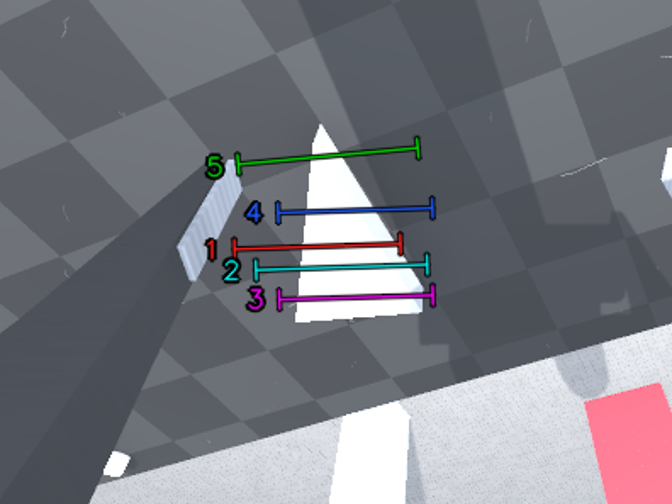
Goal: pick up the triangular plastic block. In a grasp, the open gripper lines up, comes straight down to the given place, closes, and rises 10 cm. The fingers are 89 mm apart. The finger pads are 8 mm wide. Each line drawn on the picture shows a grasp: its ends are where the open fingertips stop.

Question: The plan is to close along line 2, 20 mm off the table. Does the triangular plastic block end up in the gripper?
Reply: No.
